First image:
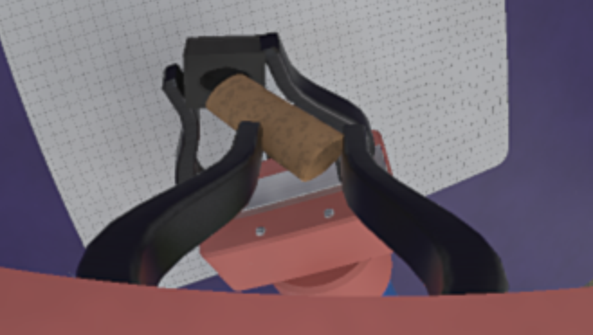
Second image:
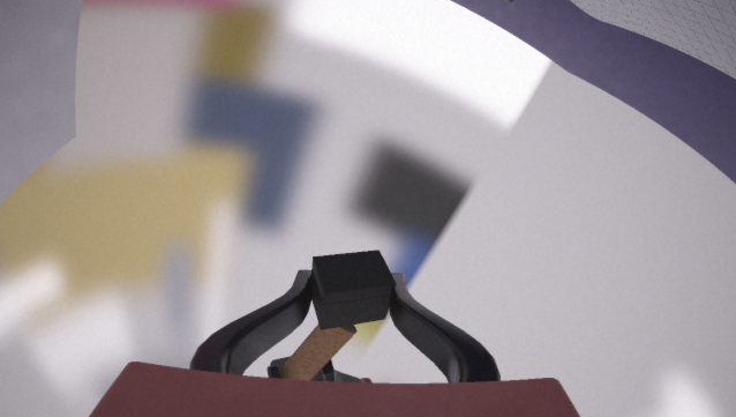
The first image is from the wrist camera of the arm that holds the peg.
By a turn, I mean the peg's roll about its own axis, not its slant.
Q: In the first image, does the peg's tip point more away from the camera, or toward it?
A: Away

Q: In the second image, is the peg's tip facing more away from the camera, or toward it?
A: Toward

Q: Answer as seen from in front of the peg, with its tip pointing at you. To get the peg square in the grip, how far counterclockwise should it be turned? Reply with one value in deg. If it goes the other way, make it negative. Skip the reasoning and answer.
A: 27
